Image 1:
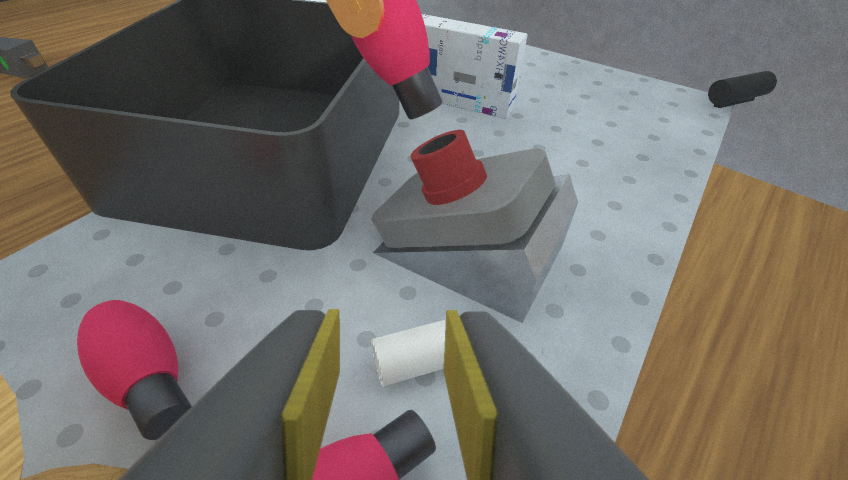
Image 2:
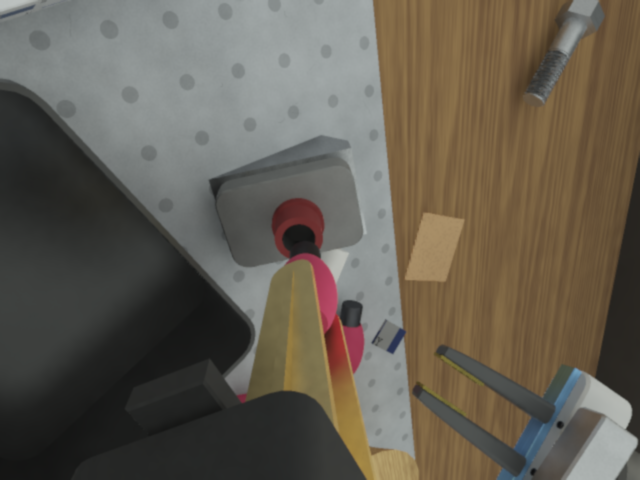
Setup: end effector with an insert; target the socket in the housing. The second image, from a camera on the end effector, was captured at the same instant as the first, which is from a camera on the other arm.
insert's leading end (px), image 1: (425, 110)
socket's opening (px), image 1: (437, 144)
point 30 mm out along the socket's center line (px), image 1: (408, 78)
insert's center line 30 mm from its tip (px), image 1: (392, 39)
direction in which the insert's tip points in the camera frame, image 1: [0.43, 0.80, 0.42]
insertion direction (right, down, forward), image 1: [0.41, 0.79, 0.45]
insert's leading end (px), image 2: (305, 254)
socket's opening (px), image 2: (298, 239)
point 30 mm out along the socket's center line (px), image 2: (300, 267)
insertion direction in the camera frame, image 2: [-0.07, -0.46, 0.89]
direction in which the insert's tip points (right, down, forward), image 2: [-0.04, -0.46, 0.89]
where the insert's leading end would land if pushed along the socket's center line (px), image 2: (303, 240)
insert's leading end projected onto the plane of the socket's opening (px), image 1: (440, 144)

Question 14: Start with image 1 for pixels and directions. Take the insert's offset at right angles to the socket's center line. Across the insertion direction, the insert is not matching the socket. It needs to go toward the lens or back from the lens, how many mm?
Back from the lens, 2.5 mm.

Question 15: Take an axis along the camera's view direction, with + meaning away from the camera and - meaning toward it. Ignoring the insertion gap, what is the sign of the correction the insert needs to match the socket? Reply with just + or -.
+

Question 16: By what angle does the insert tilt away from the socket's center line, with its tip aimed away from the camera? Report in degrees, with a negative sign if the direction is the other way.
-2

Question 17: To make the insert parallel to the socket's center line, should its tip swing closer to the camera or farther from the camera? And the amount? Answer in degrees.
farther, 2 degrees

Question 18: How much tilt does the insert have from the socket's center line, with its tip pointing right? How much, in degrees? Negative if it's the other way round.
1

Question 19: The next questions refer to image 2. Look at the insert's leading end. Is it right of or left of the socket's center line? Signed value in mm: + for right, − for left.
2.7

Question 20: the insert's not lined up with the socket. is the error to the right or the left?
to the right
